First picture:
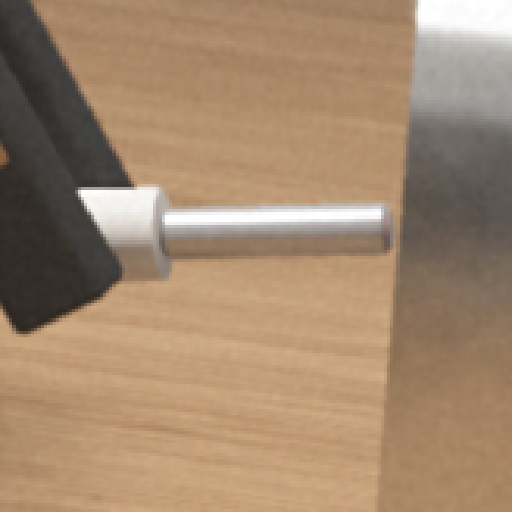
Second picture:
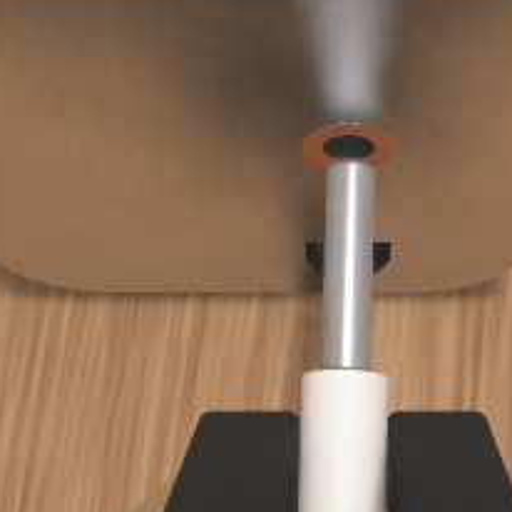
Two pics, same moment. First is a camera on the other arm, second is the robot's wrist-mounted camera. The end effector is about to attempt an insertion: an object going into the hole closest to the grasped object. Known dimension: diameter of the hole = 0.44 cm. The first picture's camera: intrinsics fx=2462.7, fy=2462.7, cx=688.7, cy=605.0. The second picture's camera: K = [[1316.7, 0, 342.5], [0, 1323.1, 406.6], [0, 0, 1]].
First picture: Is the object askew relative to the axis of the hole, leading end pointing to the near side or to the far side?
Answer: near side
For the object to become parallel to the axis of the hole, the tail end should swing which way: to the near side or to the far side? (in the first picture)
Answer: near side
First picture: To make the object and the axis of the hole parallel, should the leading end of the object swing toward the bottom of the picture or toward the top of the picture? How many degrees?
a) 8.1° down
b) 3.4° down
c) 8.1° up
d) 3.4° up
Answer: a
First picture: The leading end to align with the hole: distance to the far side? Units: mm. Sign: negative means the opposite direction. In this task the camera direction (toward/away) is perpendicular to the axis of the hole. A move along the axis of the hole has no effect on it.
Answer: 0.3
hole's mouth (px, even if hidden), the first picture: [415, 239]
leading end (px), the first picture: [391, 229]
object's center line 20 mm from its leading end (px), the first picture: [137, 235]
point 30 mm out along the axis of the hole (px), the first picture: [29, 194]
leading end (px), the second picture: [351, 164]
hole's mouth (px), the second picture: [348, 147]
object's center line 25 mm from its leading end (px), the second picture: [342, 464]
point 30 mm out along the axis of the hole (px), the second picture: [349, 496]
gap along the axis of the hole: 1.9 mm
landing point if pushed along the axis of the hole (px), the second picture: [351, 144]
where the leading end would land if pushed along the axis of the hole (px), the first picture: [415, 232]
